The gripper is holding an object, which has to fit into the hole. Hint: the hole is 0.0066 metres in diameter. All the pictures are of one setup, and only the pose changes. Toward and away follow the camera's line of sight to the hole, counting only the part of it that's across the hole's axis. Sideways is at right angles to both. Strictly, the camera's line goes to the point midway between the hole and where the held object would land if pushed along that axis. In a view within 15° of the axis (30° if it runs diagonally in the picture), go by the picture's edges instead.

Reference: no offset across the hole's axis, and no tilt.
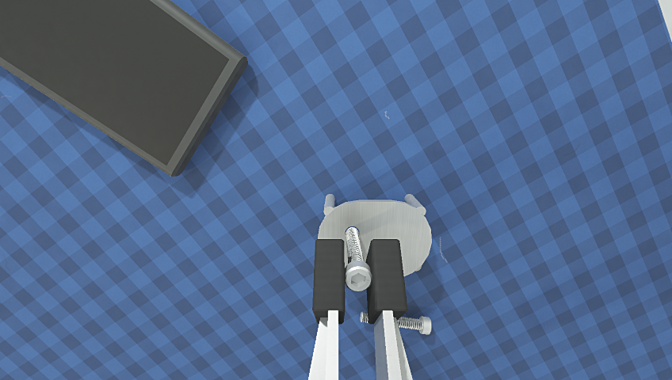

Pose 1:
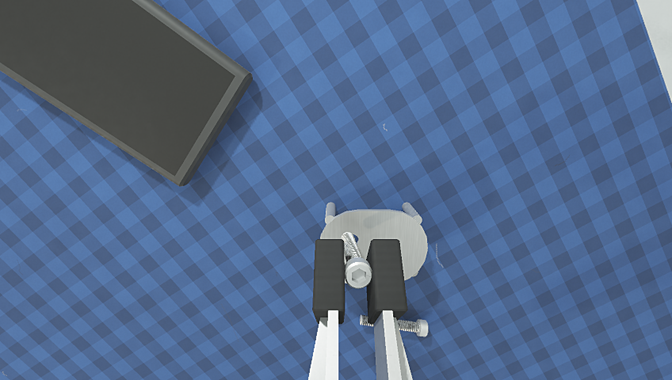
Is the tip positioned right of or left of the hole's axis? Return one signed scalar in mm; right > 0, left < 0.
-2
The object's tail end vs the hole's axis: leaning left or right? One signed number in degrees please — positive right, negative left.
4
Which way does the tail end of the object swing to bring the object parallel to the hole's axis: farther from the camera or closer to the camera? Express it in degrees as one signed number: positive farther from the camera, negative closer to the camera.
5
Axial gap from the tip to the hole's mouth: 6 mm

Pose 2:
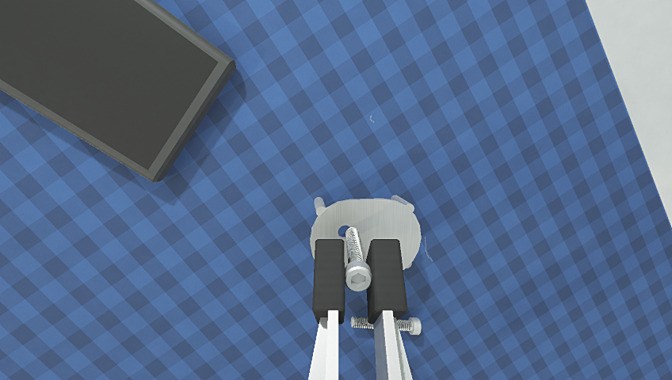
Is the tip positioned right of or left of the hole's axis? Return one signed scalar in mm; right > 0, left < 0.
3
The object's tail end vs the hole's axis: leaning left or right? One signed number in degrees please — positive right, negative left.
-8
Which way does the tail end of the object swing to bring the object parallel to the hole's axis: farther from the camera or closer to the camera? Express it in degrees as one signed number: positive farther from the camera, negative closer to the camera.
-1
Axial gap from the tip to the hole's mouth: 2 mm

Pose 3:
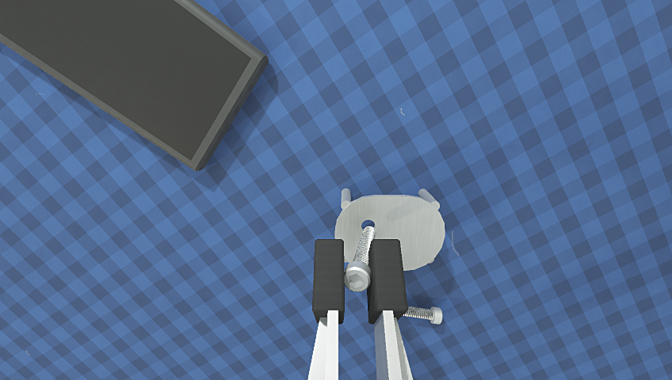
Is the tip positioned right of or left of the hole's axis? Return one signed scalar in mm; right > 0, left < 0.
0
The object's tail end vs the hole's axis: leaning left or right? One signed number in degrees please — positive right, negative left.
-11
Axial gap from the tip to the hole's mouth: 7 mm

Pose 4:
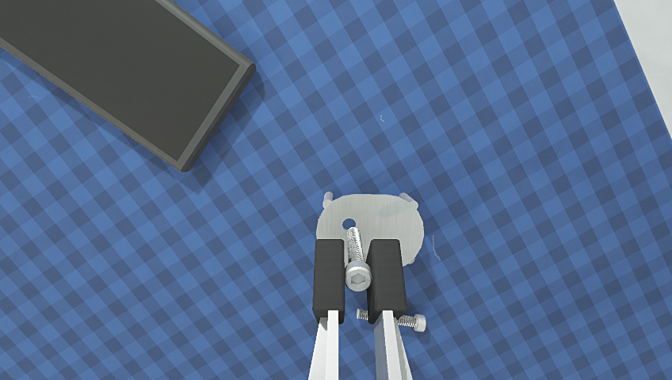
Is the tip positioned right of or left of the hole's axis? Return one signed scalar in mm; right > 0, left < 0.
1
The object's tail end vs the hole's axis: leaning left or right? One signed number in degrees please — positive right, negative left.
-2
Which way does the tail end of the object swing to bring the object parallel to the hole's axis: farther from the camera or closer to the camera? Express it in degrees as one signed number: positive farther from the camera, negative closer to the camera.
-4
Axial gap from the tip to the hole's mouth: 9 mm

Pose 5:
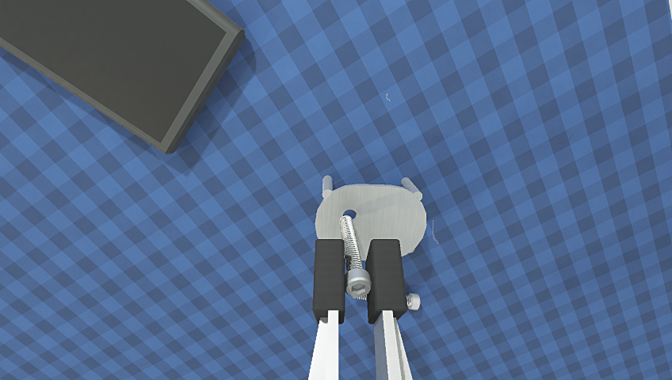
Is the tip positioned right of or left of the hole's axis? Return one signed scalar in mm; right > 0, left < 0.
-2
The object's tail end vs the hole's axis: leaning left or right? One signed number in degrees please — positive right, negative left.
1
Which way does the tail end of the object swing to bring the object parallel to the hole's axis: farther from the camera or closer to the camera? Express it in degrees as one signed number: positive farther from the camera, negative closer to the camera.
-9
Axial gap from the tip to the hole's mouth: 5 mm

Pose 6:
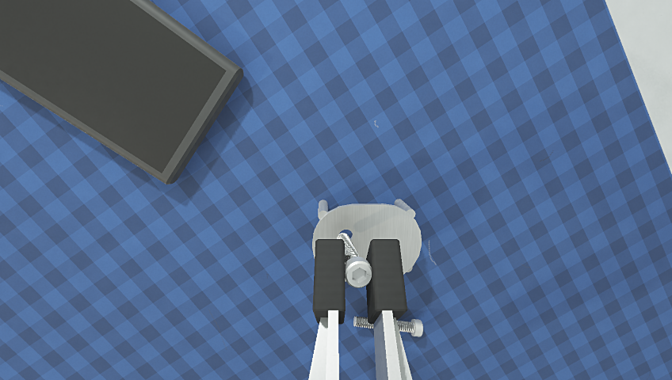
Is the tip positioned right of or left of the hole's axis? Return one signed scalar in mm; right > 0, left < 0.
-2
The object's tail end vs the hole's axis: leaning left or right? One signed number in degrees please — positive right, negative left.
4
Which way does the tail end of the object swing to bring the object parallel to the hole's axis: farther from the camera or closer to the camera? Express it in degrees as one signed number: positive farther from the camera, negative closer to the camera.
3
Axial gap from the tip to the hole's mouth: 5 mm

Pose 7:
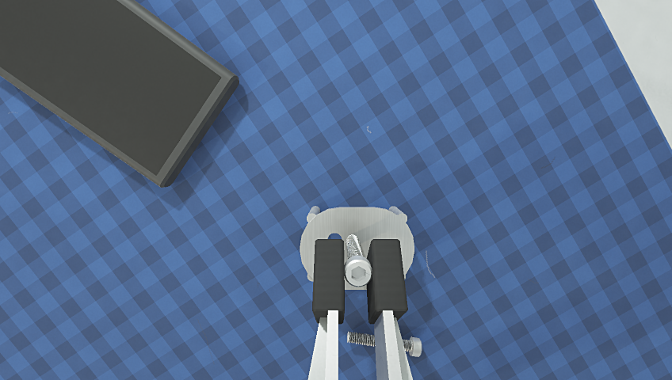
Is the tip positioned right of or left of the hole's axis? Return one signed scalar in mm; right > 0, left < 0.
8
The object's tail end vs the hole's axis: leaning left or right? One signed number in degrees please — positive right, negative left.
0
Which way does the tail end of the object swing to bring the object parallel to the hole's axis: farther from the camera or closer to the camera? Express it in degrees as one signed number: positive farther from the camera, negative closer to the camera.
0
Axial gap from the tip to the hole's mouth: 0 mm
